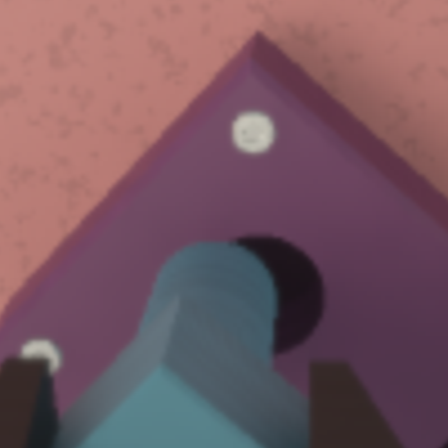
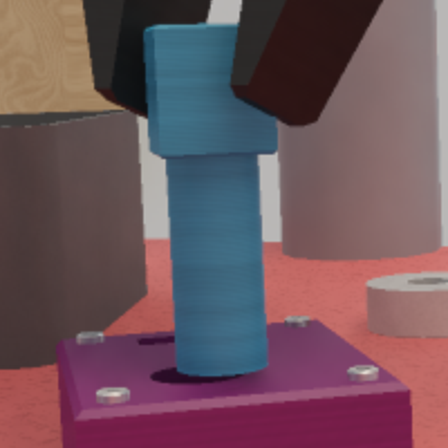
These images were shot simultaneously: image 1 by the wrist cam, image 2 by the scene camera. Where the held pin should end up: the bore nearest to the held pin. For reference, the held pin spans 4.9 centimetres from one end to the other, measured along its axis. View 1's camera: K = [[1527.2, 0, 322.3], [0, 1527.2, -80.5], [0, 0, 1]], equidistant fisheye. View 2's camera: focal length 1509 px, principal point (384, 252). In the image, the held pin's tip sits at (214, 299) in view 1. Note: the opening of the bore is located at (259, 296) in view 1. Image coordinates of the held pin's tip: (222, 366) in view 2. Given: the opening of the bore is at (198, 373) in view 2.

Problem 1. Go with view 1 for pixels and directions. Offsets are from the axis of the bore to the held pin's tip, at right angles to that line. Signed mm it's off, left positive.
4.8 mm
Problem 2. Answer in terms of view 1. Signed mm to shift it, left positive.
-4.8 mm
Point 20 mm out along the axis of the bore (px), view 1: (251, 363)
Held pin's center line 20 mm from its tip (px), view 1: (200, 366)
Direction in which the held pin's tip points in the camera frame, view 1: [0.00, -0.08, 1.00]
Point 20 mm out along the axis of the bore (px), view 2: (191, 239)
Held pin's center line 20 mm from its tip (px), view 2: (215, 230)
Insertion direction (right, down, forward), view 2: [0.04, 0.99, 0.13]
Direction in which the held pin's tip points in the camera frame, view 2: [0.04, 0.99, 0.13]
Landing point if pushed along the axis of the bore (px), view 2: (223, 376)
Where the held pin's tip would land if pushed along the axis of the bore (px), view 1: (215, 294)
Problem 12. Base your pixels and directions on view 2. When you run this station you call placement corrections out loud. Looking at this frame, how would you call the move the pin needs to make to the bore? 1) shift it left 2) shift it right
1
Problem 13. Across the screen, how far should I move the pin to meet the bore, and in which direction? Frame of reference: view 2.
3.6 mm to the left
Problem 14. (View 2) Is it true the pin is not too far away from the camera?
Yes
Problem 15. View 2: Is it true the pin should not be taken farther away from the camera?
No
